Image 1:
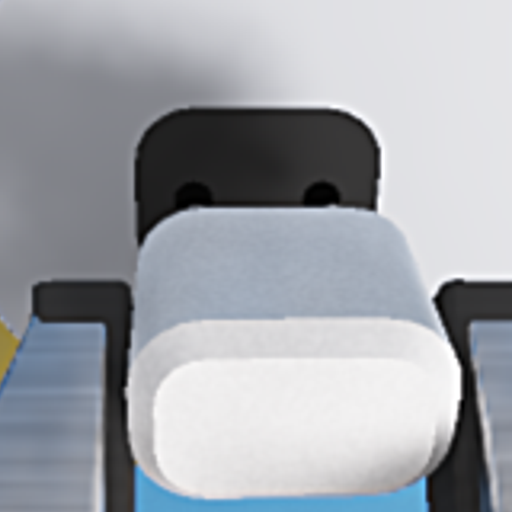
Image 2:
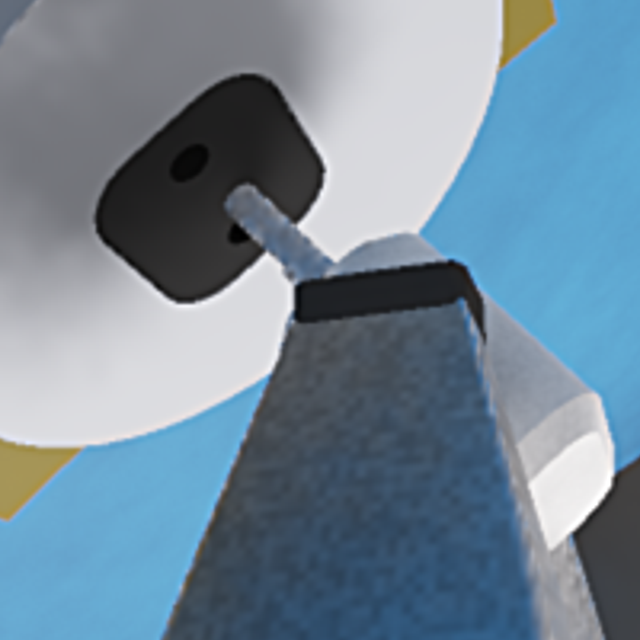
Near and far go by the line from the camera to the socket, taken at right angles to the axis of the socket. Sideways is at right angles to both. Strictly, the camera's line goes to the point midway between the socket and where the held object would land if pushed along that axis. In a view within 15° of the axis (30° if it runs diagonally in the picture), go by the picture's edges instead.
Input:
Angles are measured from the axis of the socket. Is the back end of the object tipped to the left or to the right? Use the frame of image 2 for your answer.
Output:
right
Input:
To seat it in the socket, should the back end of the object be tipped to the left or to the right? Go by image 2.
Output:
left
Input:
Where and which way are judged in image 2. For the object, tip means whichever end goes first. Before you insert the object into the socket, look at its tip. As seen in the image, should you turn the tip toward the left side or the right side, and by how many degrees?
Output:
The right side, 2.0 degrees
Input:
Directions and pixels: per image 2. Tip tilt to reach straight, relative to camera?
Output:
1.6° toward the camera.
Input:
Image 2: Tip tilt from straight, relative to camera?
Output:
1.6° away from the camera.
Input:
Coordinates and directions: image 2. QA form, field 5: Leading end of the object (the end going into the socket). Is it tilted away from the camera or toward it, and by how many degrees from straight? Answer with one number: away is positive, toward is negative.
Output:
1.6°
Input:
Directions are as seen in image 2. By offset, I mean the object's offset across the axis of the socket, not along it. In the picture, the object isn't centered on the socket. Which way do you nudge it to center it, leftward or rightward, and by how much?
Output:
Leftward, 1 mm
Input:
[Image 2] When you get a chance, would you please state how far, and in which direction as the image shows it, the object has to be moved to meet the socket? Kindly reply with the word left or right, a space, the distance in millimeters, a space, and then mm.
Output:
left 1 mm
